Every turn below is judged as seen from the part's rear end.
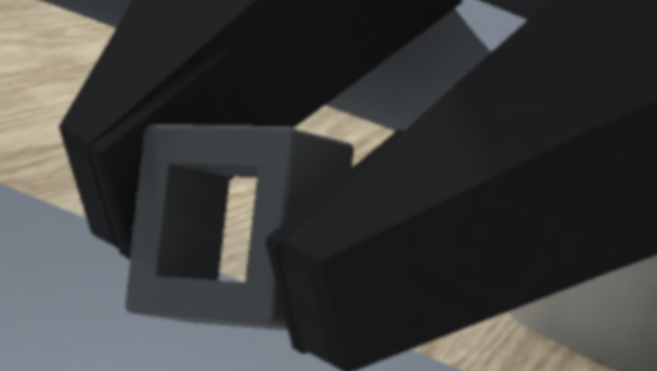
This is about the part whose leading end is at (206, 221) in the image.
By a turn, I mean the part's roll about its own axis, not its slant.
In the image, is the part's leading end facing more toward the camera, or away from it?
Toward

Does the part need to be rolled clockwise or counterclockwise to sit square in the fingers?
Counterclockwise

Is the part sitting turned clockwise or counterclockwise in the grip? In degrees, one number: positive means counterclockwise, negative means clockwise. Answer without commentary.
-19
